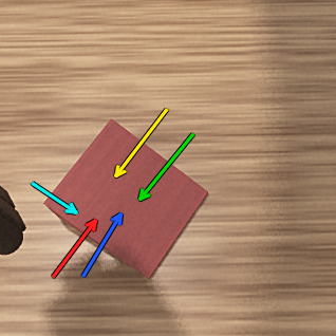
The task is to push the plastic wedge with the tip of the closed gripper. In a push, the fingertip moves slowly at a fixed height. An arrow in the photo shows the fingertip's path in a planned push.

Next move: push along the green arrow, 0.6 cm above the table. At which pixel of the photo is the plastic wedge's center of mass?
(119, 192)

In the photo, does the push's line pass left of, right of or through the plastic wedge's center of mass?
Right of it

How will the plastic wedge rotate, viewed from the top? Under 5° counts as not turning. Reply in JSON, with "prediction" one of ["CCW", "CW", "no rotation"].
{"prediction": "CW"}
